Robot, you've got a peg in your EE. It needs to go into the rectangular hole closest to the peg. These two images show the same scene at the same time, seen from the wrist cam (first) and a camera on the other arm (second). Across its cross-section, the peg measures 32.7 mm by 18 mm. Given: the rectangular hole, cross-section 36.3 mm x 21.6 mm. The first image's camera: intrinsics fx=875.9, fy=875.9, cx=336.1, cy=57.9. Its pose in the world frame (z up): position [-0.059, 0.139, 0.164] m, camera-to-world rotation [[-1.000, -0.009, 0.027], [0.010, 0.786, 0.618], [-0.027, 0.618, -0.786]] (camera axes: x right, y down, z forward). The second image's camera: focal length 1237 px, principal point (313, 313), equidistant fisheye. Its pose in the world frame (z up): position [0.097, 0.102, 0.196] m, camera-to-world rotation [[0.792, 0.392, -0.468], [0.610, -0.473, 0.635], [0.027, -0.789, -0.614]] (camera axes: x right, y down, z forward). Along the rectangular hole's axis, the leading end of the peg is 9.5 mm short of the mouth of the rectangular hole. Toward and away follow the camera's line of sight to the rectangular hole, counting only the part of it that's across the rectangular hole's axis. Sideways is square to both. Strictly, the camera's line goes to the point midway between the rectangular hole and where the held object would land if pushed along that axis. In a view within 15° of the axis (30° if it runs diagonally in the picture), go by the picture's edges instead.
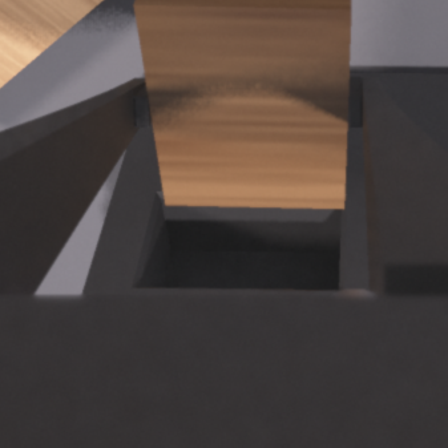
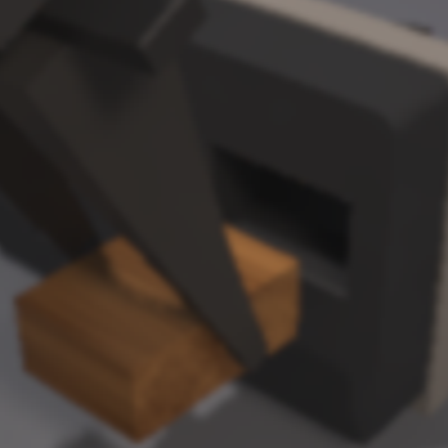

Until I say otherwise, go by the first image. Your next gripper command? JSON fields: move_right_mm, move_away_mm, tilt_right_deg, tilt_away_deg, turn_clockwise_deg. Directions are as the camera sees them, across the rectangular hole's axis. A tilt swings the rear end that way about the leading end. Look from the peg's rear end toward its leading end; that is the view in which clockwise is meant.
{"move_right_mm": -3.9, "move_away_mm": -8.0, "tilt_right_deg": -1, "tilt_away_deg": 2, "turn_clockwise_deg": 1}
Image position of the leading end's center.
(258, 170)
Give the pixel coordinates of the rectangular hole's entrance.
(244, 238)
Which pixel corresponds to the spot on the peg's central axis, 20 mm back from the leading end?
(254, 92)
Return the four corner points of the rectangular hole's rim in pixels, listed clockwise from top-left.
(160, 195), (341, 197), (339, 286), (138, 283)
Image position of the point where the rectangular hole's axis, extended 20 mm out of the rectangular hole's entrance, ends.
(236, 163)
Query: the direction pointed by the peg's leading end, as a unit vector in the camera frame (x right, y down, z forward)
[-0.02, 0.77, 0.64]
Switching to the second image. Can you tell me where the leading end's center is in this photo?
(236, 268)
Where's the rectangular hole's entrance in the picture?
(275, 218)
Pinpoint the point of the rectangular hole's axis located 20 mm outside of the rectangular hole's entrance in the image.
(211, 261)
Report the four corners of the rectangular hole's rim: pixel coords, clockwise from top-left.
(208, 145), (348, 205), (343, 293), (210, 230)
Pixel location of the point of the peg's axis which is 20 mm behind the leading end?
(169, 310)
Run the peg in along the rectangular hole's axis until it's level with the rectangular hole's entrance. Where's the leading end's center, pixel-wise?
(265, 248)
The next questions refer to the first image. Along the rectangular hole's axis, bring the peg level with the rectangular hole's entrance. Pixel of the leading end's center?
(261, 204)
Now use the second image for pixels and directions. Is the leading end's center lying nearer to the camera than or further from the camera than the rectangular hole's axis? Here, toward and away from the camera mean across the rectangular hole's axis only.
further
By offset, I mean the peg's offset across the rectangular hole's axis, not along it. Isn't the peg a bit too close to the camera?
No
